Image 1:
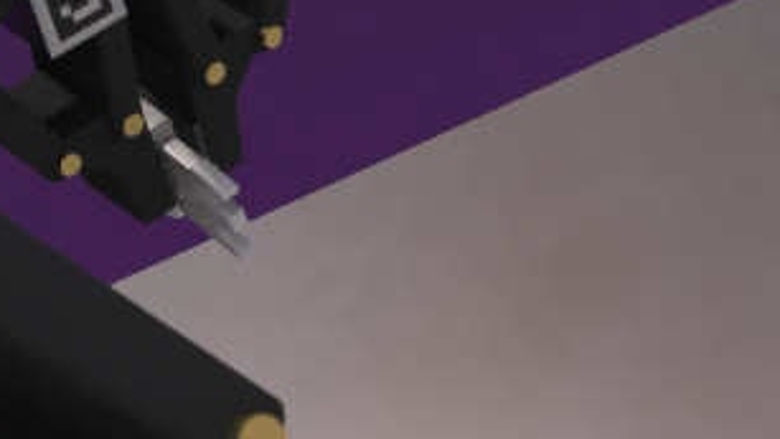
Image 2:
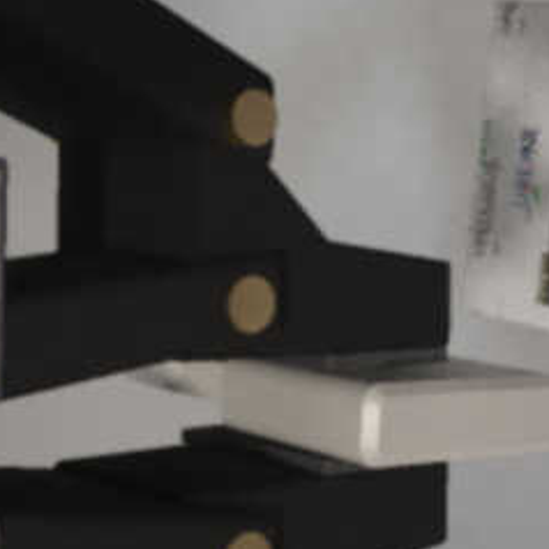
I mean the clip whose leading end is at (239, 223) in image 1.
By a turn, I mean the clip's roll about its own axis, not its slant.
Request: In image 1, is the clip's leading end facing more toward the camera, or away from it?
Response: Toward

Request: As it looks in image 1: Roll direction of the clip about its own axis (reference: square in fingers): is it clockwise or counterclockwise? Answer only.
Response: Counterclockwise

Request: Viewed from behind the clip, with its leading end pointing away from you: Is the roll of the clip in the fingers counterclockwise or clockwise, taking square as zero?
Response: Clockwise

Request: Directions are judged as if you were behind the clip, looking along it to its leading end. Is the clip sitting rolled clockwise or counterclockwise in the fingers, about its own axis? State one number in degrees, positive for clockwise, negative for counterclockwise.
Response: 2
